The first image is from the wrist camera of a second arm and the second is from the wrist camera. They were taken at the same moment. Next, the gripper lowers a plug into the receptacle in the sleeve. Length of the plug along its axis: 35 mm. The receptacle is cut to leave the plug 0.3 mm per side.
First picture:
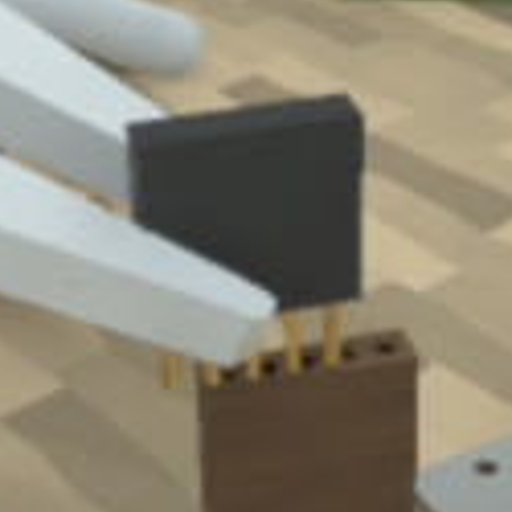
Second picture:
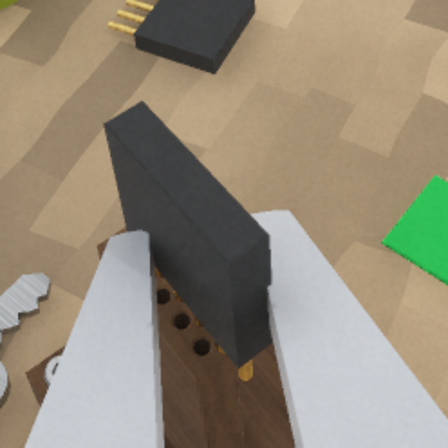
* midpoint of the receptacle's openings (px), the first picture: [306, 360]
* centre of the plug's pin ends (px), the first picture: [252, 373]
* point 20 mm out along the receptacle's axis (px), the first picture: [304, 221]
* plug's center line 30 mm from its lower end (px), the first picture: [245, 156]
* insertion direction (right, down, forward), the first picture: [0.03, 0.91, 0.42]
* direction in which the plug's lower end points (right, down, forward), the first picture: [0.03, 0.91, 0.42]
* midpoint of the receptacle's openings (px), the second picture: [162, 295]
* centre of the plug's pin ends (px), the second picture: [202, 320]
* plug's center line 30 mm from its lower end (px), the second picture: [185, 199]
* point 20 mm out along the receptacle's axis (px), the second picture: [147, 219]
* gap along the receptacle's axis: 1.0 mm
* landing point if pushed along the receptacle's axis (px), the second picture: [202, 324]
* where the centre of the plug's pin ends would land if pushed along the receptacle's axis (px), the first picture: [252, 380]
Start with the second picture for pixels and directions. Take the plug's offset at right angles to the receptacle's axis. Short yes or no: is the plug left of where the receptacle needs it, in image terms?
No
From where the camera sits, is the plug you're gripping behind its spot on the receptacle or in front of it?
In front
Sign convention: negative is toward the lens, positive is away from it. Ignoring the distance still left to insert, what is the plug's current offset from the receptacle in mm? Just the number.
-5.8
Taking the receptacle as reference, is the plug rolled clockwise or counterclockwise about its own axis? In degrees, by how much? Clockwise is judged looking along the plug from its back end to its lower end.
0°
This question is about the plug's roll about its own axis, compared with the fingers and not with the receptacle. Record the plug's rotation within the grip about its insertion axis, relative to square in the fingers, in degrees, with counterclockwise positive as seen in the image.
+30°
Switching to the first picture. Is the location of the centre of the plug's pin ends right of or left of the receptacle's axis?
left
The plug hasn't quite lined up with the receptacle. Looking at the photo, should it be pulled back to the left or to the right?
It should be pulled back to the right.
